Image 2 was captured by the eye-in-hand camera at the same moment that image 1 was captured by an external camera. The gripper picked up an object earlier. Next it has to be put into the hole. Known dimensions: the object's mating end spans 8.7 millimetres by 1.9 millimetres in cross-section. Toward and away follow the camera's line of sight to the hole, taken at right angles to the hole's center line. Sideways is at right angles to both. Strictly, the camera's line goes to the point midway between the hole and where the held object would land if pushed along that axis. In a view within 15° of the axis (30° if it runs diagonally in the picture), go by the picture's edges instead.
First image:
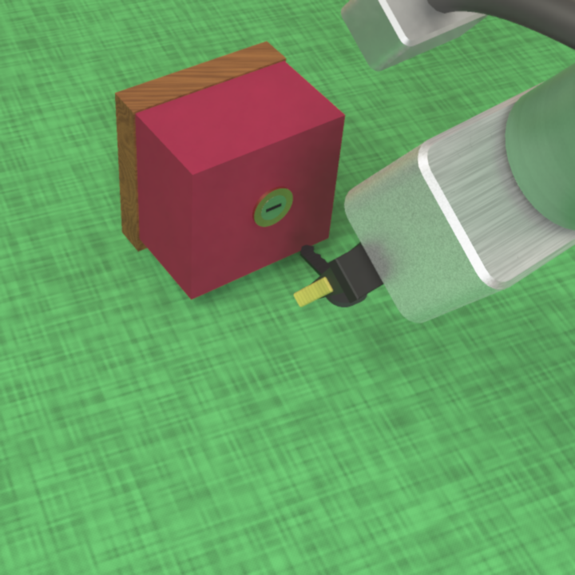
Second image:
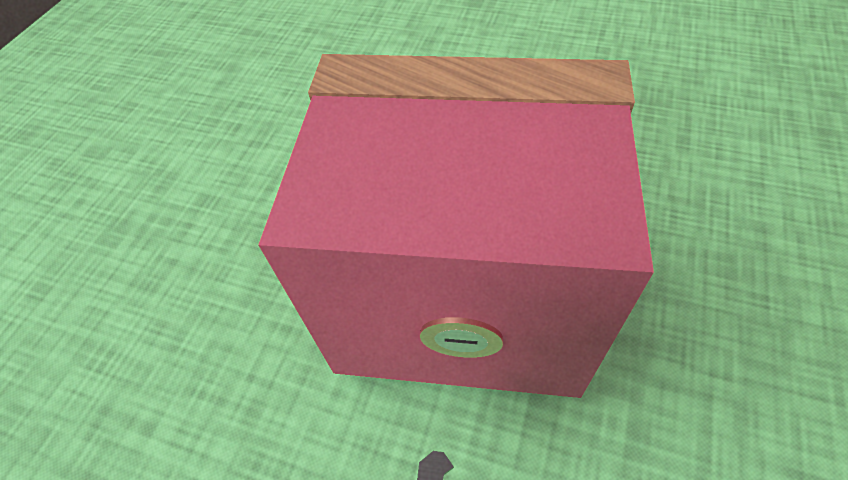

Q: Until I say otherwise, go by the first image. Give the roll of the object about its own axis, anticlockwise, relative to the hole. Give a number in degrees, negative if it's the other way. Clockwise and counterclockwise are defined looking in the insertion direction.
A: -4
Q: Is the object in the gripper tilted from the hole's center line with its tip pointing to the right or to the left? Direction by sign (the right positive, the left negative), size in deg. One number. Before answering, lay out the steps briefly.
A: Tip at (303, 246)
30 mm back along its center line: (342, 286)
If it were straight, that would be at (342, 286)
The difference has a component of 0.0 px to the left
At about 2.2 px/mm, that's 0.0 / 2.2 = 0.0 mm
Its tail end leans asin(0.0 / 30) = 0° that way
Answer: 0
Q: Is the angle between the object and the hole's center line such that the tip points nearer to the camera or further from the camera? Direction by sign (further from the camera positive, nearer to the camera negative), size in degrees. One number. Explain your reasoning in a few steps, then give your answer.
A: If it were straight, the object would be seen about 57° from end-on
It's seen about 57° from end-on
Its tail end leans 57 - 57 = 0°
Answer: 0
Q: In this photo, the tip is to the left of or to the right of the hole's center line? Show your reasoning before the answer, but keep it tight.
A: Tip at (303, 246), hole at (273, 207)
Gap along the axis ≈ 29.3 mm
Pushed straight in, it lands at (268, 210)
Its miss has a component of 5.8 px to the left
Scale that way ≈ 2.07 px/mm
Offset = 5.8 / 2.07 = 2.8 mm
Answer: Left
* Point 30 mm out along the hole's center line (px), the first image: (310, 244)
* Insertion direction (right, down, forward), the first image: [-0.58, -0.62, 0.53]
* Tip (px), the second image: (438, 452)
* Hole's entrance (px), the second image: (461, 341)
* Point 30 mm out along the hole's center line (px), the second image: (450, 456)
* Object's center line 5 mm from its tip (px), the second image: (436, 474)
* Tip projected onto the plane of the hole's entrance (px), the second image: (449, 340)
